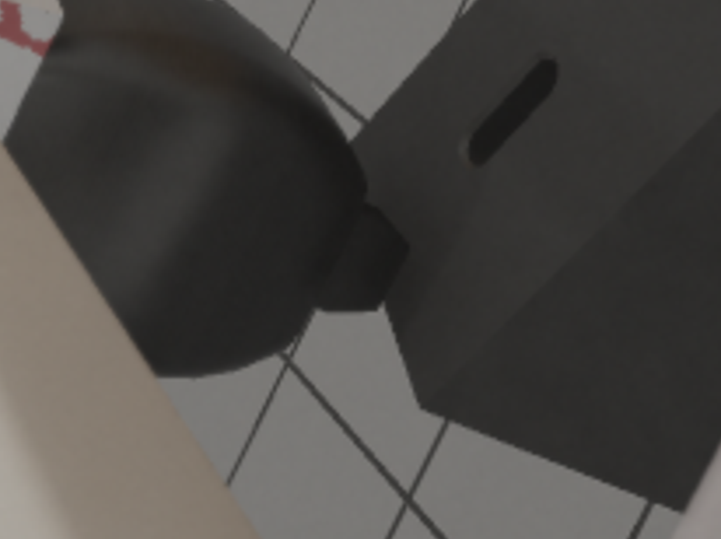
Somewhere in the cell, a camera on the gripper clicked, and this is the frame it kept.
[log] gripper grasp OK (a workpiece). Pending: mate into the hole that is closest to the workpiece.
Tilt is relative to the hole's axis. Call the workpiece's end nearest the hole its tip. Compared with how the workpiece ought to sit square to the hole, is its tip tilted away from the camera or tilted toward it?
Toward it
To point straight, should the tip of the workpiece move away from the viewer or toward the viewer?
away
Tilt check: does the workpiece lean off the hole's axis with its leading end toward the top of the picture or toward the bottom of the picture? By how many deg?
Down, 1°
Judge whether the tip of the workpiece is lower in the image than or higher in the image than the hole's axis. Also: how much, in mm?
Lower, 11.7 mm
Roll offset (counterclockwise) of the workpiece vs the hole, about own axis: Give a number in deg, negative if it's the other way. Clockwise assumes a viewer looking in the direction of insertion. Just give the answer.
17
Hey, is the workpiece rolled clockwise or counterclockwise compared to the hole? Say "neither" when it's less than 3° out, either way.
Counterclockwise
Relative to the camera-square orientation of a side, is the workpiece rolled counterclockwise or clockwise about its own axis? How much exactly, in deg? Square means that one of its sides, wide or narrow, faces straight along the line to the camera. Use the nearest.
Clockwise, 19°
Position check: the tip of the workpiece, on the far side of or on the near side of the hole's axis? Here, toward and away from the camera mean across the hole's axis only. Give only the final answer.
Far side
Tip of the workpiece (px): (391, 277)
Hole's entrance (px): (507, 110)
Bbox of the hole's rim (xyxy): [463, 57, 553, 163]
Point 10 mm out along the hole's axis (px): (359, 48)
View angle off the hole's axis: 55°
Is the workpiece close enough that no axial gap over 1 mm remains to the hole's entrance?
Yes
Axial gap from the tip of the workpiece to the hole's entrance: 0.4 mm
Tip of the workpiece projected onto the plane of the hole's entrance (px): (396, 279)
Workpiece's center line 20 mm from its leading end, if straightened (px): (96, 158)
